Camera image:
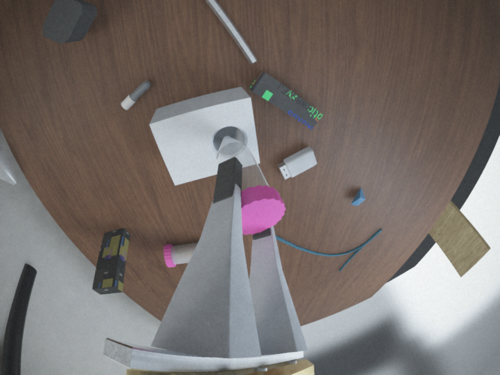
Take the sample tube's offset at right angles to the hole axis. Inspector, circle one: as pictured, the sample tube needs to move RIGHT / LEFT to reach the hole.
Right
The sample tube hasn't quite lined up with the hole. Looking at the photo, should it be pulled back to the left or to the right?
It should be pulled back to the right.
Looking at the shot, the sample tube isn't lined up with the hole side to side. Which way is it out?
Left
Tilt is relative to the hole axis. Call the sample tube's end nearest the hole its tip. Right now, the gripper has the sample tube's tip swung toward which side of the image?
Left
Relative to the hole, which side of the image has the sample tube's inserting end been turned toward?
Left
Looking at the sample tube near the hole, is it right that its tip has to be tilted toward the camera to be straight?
No
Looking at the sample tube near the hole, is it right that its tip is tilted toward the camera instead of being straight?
Yes
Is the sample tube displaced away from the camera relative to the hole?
No
